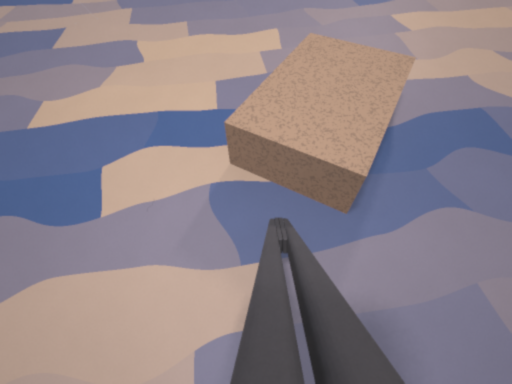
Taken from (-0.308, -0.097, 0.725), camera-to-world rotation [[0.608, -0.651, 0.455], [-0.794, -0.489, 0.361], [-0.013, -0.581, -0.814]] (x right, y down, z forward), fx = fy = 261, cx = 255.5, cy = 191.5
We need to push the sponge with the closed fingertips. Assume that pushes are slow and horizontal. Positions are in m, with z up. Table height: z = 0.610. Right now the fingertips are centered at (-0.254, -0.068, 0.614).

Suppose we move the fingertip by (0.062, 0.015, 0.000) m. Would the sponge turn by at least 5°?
No

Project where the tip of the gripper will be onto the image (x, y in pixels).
(315, 138)

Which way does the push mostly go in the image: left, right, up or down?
up

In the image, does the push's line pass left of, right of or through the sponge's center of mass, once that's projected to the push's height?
Through it

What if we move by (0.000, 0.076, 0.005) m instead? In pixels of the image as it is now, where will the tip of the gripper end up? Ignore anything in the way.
(168, 147)

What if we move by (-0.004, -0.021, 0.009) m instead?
(316, 246)

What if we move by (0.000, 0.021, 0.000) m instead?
(243, 201)

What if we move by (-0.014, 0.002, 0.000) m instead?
(257, 243)

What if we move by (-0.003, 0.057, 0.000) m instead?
(190, 172)

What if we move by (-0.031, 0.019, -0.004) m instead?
(206, 253)
